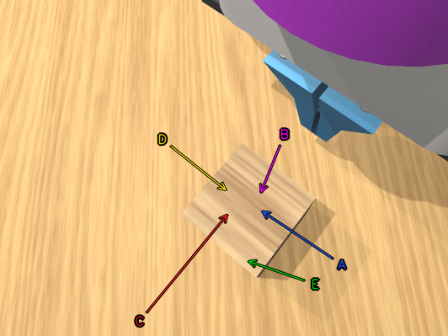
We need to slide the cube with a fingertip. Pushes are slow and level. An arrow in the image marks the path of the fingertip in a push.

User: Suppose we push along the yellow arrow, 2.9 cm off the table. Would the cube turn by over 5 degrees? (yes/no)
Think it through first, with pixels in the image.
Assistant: The push goes from [171, 146] to [225, 189].
In the image, it goes mostly right.
The center of mass is at [251, 213].
The push's line passes through the center of mass.
Pushing right, through the center of mass, slides it with almost no turn.
Answer: no
